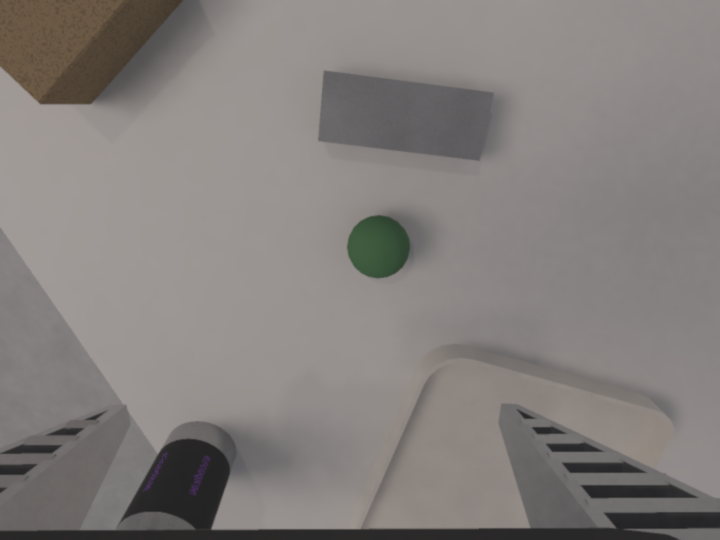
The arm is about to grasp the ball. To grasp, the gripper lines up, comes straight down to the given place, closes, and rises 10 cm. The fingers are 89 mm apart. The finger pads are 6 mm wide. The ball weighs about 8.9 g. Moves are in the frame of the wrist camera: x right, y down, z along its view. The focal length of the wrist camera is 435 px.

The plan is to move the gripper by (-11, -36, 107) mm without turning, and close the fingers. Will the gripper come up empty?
Yes.

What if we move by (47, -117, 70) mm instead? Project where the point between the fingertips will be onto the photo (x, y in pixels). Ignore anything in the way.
(449, 64)

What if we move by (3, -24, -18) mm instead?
(321, 324)
